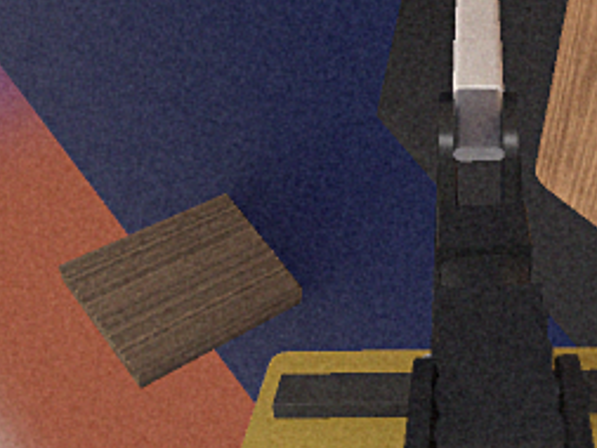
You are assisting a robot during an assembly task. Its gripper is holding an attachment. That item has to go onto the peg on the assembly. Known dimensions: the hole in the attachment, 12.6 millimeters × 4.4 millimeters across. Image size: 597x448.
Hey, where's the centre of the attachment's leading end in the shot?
(481, 224)
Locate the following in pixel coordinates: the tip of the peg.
(478, 154)
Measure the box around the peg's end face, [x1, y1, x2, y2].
[453, 147, 503, 160]
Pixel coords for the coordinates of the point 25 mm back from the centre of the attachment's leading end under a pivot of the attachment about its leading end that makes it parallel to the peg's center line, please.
(482, 303)
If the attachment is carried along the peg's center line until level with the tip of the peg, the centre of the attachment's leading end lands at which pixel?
(481, 166)
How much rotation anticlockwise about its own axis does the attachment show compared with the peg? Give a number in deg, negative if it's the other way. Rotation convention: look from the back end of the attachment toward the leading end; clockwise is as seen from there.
0
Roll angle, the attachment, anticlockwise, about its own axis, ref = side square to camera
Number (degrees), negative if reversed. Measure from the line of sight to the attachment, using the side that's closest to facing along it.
-3
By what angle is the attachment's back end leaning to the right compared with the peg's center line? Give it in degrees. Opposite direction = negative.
2
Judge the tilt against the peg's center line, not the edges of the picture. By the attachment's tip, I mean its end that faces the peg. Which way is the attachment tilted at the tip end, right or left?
Left
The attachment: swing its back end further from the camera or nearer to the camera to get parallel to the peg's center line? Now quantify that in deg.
1 degree nearer
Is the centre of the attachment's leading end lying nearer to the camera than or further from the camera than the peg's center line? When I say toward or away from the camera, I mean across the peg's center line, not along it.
Further
